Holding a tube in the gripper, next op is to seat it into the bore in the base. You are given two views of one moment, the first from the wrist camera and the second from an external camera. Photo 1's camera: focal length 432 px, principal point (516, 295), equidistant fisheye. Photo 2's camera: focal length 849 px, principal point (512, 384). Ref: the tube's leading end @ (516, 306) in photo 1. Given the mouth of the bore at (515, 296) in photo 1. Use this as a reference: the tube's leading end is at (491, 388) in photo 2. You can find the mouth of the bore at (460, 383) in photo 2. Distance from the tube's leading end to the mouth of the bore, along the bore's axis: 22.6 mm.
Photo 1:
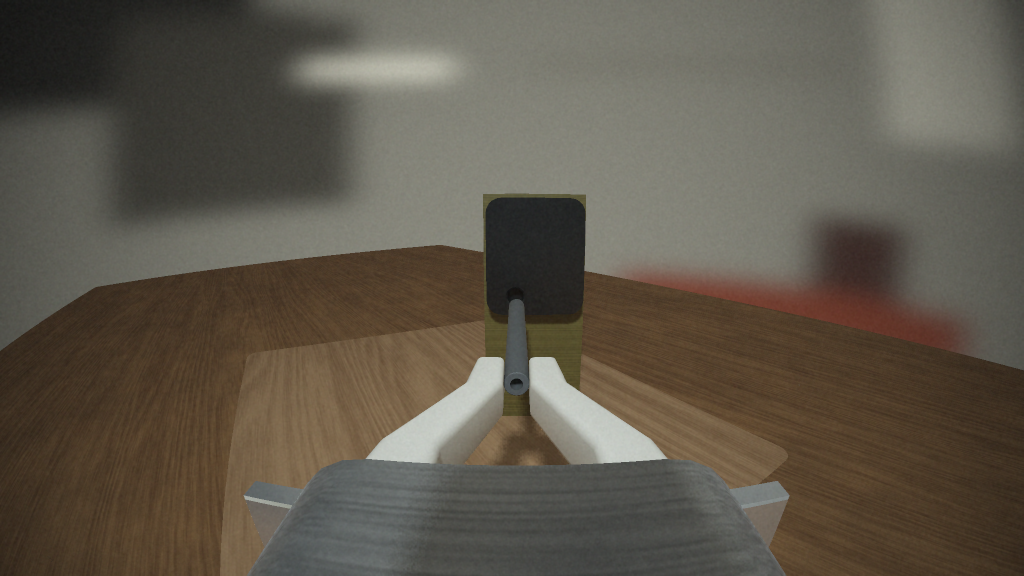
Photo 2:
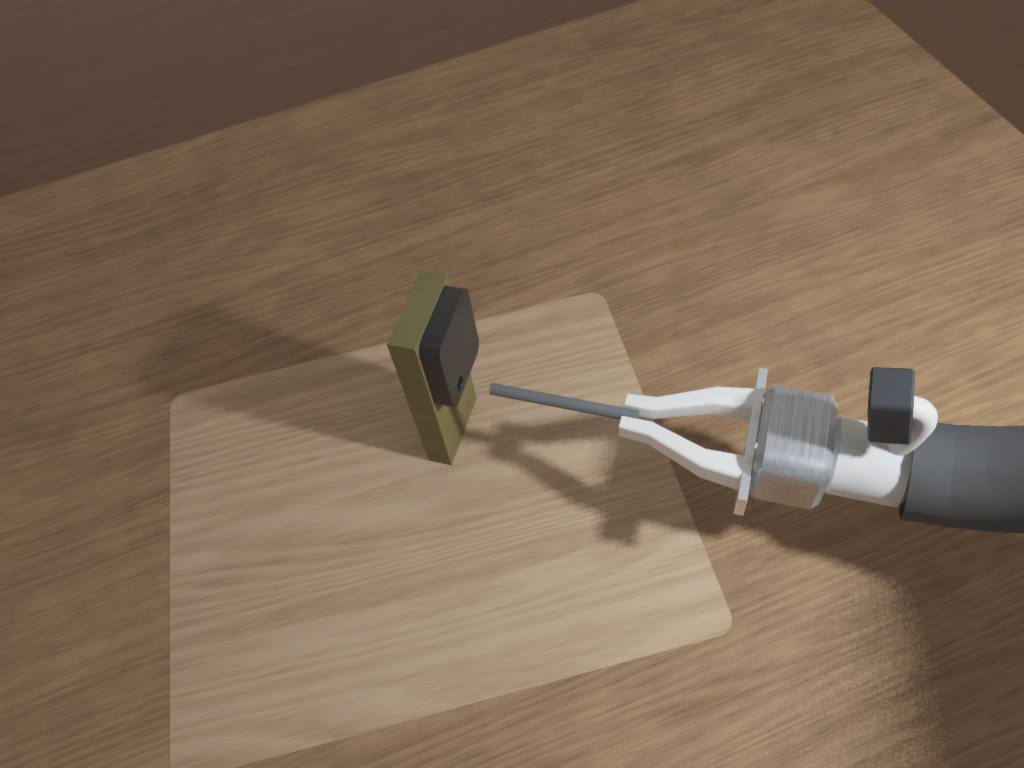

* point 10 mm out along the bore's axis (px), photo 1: (515, 300)
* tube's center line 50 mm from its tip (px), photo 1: (516, 333)
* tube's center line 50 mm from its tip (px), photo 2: (560, 401)
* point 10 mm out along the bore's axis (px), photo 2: (473, 386)
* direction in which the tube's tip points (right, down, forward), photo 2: [-0.95, -0.18, 0.24]
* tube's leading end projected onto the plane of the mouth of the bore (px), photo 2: (460, 382)
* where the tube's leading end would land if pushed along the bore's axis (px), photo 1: (516, 297)
